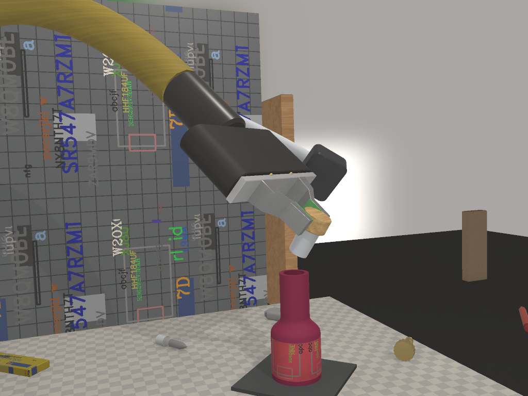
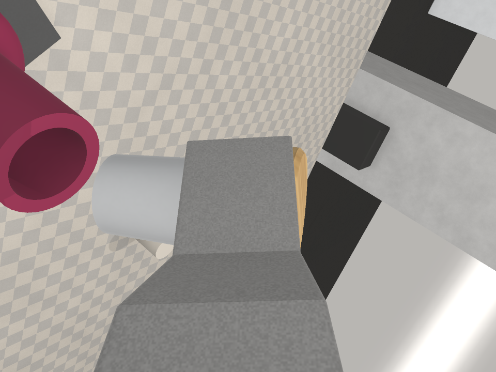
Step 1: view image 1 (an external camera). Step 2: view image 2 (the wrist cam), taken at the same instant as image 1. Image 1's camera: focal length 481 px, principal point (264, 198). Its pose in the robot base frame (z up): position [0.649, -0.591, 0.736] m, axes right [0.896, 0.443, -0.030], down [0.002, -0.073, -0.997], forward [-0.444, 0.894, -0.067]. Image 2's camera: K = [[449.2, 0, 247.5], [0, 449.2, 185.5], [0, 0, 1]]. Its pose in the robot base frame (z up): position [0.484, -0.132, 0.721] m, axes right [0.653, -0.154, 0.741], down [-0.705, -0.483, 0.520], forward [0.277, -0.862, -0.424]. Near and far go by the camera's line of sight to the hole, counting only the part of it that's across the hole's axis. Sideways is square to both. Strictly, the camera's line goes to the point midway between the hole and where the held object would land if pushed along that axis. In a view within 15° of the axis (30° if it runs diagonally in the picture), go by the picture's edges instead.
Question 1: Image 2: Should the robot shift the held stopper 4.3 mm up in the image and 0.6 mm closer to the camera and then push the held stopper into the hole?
No. That move goes the wrong way. Tilt the held stopper's back end 30° down in the image and 2° closer to the camera, pivoting on its tip. Shift the held stopper 4.3 mm down in the image and 0.6 mm closer to the camera. Then guide it straight in.
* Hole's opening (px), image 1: (293, 272)
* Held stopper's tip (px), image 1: (297, 252)
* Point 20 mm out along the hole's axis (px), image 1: (293, 249)
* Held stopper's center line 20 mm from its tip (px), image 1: (308, 233)
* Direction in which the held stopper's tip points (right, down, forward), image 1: [-0.42, 0.86, 0.29]
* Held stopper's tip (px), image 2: (114, 193)
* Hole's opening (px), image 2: (50, 164)
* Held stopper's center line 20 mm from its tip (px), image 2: (204, 203)
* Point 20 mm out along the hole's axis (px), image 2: (104, 213)
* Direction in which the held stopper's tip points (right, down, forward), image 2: [-0.97, -0.10, 0.22]
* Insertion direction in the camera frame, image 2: [-0.74, -0.52, 0.42]
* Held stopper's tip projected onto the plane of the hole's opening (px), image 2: (65, 152)
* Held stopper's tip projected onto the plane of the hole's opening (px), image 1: (298, 273)
